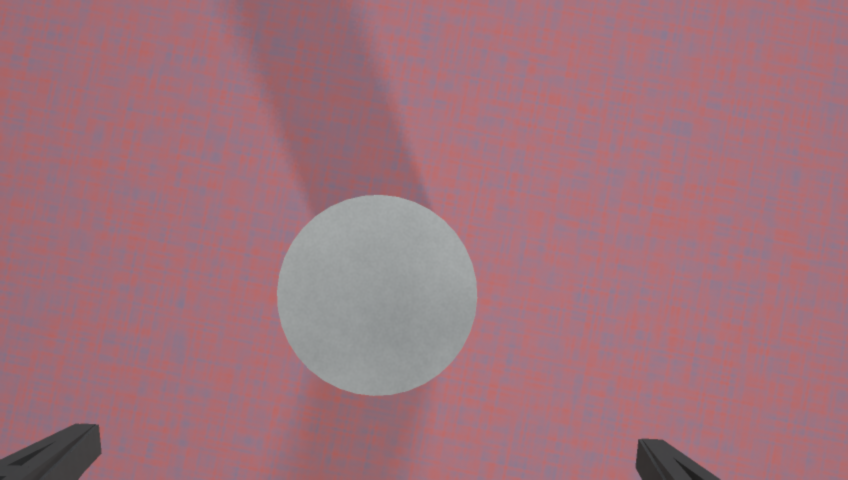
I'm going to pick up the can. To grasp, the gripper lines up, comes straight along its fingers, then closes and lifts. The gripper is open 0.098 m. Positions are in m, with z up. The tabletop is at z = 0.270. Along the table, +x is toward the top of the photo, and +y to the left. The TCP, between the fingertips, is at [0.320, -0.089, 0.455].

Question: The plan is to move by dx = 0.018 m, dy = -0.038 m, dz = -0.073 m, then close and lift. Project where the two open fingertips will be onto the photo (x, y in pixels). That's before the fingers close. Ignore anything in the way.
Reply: [353, 310] and [682, 319]

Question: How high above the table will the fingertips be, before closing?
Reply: 0.112 m

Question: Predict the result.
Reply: A finger hits the can on the way in.

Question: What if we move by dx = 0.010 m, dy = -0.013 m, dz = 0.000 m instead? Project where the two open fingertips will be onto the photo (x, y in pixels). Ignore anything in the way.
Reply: [173, 381] and [708, 395]

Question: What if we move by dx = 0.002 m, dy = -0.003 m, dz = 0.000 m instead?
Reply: [118, 426] and [654, 440]
